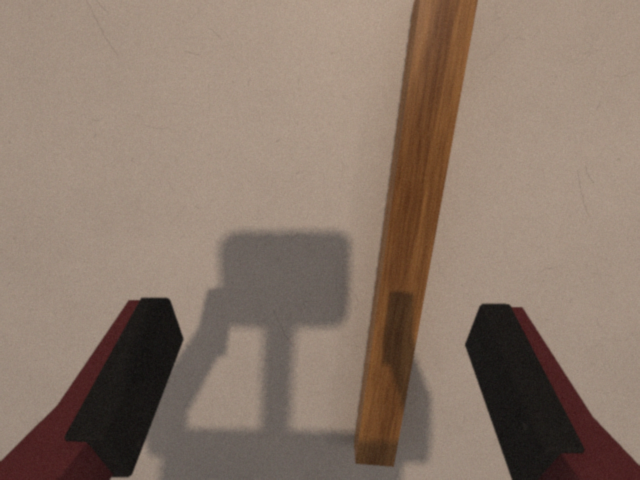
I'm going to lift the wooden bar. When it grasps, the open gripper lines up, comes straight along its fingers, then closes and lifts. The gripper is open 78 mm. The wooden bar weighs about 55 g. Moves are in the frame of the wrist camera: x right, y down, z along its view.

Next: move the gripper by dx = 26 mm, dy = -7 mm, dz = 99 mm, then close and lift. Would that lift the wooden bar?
Yes

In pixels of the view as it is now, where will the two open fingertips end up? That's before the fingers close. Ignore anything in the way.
(296, 265) and (443, 268)

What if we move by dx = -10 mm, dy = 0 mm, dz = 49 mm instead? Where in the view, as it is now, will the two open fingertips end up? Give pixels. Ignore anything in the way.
(200, 293) and (395, 296)

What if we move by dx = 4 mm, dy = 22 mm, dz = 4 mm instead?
(197, 396) and (479, 402)
